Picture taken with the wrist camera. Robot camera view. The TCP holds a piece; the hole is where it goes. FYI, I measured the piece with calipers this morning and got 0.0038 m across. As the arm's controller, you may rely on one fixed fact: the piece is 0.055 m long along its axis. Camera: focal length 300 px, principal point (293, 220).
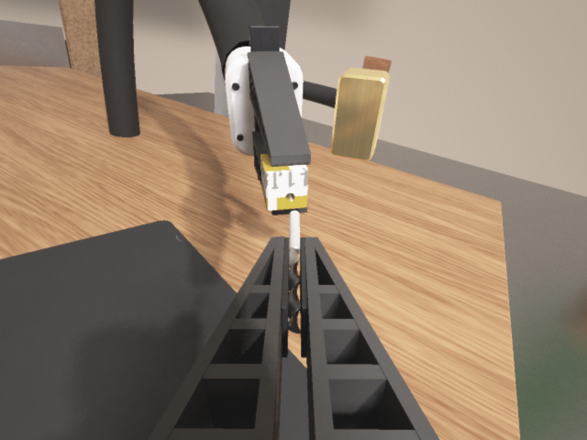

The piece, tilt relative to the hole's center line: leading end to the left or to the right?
Right

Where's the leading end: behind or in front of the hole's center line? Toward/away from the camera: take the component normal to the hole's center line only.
Behind
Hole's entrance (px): (290, 197)
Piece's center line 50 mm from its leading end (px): (294, 312)
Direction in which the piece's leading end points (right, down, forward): [0.01, -0.49, 0.87]
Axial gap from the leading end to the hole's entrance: 11 mm
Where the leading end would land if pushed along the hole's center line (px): (289, 201)
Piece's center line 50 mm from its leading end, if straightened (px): (331, 311)
